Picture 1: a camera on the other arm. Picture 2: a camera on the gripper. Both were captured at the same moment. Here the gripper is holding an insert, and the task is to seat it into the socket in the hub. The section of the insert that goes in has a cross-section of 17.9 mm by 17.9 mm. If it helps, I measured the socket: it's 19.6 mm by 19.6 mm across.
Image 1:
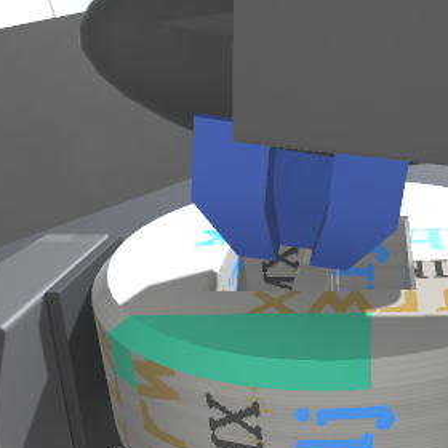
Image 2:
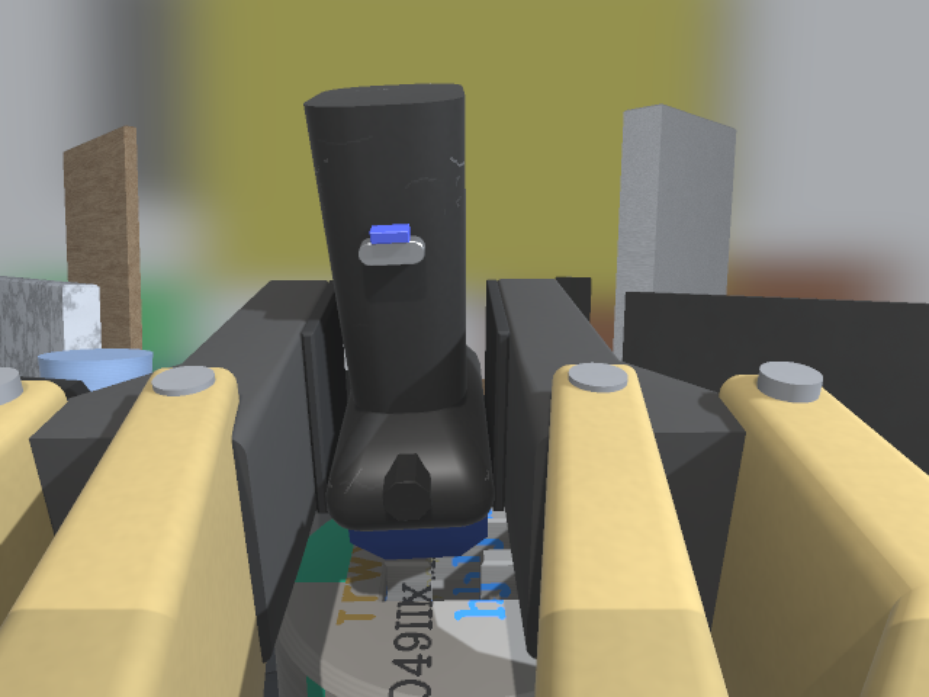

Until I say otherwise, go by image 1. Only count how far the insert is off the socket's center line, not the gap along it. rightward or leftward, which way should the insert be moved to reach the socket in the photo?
rightward

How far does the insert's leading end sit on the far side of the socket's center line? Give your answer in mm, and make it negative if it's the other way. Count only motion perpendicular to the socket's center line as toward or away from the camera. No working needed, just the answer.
-4.4

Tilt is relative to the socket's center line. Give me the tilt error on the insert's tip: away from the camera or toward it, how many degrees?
Away from the camera, 4°

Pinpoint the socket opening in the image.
(316, 249)

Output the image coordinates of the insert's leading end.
(297, 240)

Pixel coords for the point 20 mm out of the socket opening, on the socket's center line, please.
(307, 57)

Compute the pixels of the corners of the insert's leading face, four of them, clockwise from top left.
(253, 213), (350, 227), (346, 270), (237, 255)

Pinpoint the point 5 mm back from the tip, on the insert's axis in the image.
(302, 194)

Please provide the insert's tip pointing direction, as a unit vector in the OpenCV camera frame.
[-0.16, 0.87, 0.47]

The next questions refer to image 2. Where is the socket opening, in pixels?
(455, 555)

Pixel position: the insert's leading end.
(423, 532)

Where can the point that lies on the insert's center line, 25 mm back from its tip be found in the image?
(411, 381)

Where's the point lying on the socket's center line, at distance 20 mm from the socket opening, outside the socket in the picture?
(455, 426)

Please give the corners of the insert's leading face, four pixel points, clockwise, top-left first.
(390, 511), (458, 508), (460, 556), (385, 559)

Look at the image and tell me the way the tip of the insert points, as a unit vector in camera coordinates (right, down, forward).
[0.04, 0.90, 0.43]

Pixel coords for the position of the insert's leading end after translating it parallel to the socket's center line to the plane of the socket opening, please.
(424, 550)

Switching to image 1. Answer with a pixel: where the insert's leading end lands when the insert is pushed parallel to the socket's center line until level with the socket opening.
(299, 266)
